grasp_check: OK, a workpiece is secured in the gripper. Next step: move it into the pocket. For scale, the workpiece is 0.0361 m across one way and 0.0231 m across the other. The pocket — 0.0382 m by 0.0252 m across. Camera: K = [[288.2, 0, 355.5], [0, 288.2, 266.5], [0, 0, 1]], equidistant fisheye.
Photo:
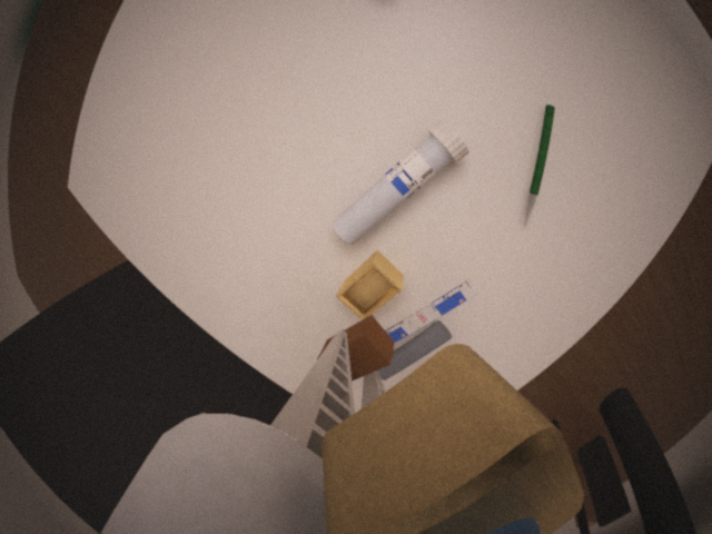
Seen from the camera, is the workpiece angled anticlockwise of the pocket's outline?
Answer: No

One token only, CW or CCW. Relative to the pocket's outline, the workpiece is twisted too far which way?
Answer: CW

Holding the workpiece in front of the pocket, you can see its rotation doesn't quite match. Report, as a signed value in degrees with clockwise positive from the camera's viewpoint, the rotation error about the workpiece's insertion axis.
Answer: +8 degrees

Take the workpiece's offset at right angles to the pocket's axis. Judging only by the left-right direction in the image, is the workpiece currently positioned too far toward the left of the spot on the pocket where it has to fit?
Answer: No

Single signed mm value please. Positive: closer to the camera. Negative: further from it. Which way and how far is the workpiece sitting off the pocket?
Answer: 5.6
